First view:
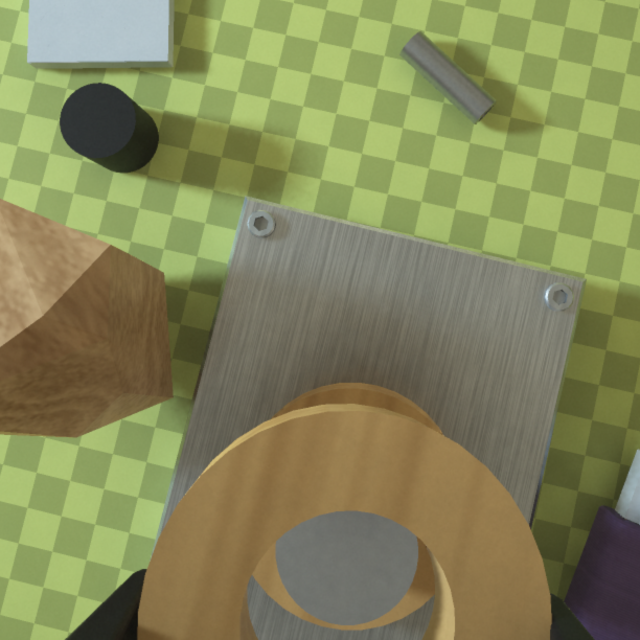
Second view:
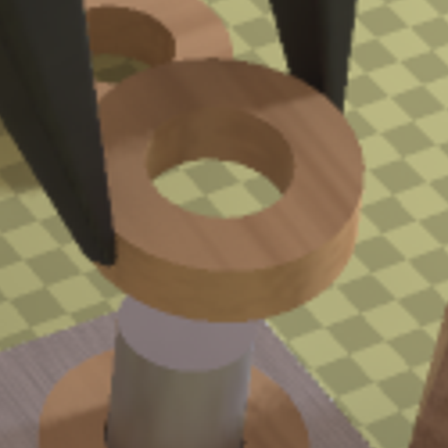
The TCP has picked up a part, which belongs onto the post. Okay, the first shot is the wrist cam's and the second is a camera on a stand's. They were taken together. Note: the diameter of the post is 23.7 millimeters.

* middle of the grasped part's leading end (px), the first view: (341, 588)
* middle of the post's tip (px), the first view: (346, 551)
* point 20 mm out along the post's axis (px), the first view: (343, 596)
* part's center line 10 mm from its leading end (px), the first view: (346, 614)
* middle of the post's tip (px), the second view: (186, 322)
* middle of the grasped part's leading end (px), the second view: (215, 214)
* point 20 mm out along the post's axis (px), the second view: (196, 235)
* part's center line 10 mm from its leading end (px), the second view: (218, 173)
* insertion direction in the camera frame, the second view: [-0.02, 0.82, 0.57]
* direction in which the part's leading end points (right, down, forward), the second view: [0.01, 0.76, 0.65]
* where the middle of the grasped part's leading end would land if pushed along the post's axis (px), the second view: (201, 334)
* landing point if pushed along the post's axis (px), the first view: (347, 528)

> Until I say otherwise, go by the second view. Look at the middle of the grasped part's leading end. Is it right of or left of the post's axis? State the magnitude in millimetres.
2.7 mm right

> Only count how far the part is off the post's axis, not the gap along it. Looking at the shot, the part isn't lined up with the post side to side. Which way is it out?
Right

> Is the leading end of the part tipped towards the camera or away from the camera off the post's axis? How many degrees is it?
6° away

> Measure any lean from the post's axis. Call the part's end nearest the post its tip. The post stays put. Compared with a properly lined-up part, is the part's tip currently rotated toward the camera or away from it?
The tip is rotated 6° away from the camera.

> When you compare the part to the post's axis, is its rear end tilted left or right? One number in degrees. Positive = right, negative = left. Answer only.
-1

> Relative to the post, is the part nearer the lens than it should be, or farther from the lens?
Nearer

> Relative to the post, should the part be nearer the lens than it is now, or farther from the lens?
Farther
